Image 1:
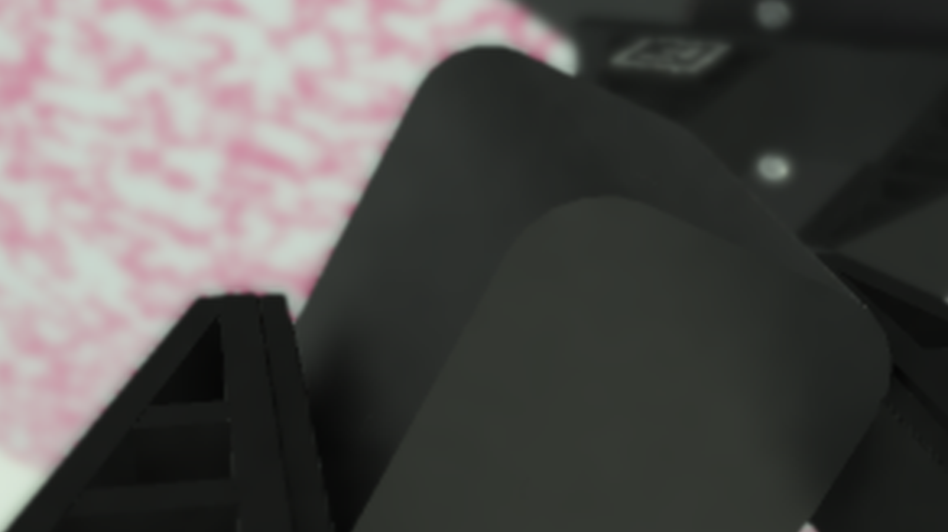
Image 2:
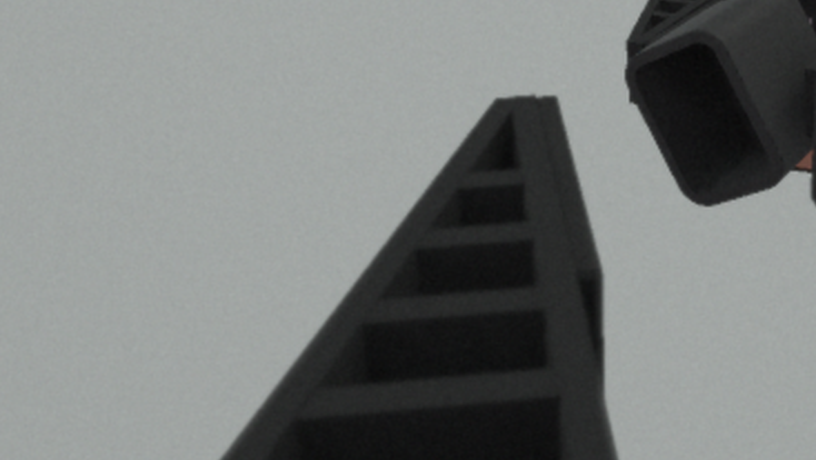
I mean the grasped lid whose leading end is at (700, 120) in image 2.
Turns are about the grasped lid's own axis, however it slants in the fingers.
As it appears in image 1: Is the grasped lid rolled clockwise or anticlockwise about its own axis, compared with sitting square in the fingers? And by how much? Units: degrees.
28° clockwise
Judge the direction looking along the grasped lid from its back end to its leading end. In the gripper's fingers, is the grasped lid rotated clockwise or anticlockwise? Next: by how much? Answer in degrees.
28° clockwise
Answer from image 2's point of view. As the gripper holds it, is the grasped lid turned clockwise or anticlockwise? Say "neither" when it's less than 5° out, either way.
Anticlockwise
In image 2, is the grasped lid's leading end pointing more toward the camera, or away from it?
Toward
